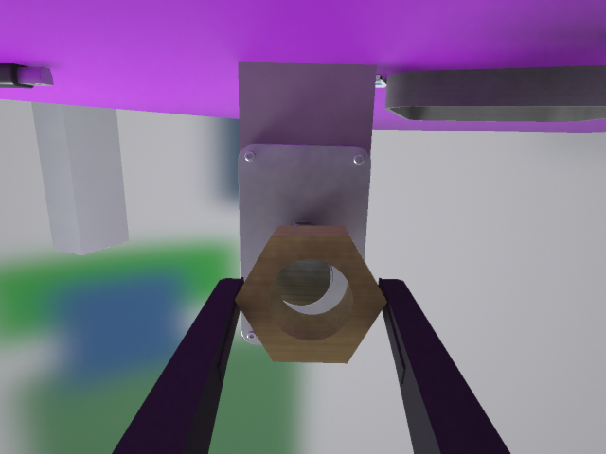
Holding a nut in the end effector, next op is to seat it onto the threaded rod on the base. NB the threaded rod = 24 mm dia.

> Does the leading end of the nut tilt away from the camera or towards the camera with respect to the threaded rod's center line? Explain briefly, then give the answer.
If it were straight, the nut would be seen about 23° from end-on
It's seen about 17° from end-on
Its back end leans 23 - 17 = 6° towards the camera, so its leading end points away from the camera
Final answer: Away

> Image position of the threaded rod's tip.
(300, 277)

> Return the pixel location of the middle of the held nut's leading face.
(311, 280)

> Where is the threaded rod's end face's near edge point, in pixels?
(301, 248)

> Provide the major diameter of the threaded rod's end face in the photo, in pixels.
61

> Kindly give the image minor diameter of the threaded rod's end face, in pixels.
56

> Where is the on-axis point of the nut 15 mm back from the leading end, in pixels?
(310, 294)

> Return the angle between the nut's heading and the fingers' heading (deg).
21

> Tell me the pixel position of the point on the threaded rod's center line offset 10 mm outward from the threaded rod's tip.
(299, 289)

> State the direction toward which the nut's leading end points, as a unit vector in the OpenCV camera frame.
[0.04, -0.15, 0.99]

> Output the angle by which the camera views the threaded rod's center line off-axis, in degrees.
22

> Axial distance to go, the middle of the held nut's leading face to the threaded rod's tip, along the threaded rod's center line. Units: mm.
3.6 mm

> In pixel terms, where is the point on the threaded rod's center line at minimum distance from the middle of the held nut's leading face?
(299, 281)

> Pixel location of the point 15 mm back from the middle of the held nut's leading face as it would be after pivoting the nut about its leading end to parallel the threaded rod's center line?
(311, 299)

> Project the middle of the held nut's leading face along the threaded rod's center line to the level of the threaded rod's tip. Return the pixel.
(311, 276)
